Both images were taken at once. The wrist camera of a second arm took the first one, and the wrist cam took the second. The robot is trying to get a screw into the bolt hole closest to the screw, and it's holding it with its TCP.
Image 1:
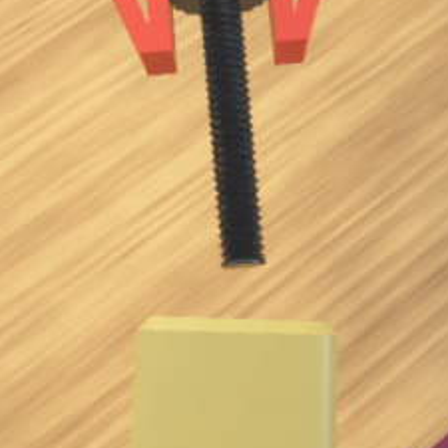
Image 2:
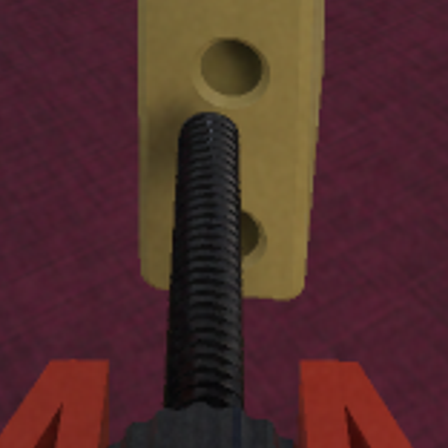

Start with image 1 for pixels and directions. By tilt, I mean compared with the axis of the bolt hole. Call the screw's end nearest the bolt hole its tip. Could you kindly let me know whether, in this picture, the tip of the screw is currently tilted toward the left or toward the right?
The tip is tilted toward the right.

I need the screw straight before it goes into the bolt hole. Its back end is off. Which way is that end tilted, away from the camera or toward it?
Away from the camera.

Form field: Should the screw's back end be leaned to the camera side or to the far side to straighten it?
The back end should be leaned 3° to the camera side.

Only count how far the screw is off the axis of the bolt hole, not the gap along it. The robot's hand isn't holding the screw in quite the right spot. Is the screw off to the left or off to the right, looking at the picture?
It's off to the right.

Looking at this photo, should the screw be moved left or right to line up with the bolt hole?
It should be moved left.

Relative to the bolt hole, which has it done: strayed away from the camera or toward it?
away

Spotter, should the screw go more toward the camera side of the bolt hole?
Yes
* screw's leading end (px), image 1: [243, 266]
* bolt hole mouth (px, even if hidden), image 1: [231, 320]
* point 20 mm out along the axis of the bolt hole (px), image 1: [237, 158]
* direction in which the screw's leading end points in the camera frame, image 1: [0.10, 0.96, -0.28]
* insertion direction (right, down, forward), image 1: [-0.03, 0.97, -0.24]
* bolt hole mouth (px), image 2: [230, 73]
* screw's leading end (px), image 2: [208, 135]
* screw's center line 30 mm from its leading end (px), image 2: [204, 397]
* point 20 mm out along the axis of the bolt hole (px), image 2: [202, 200]
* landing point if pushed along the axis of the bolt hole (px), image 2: [217, 97]
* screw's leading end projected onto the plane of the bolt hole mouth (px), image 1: [241, 320]

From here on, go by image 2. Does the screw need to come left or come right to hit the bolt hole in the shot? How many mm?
Right, 0.7 mm

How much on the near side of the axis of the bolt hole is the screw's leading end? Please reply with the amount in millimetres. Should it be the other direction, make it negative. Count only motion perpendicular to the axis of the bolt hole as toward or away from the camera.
-3.0
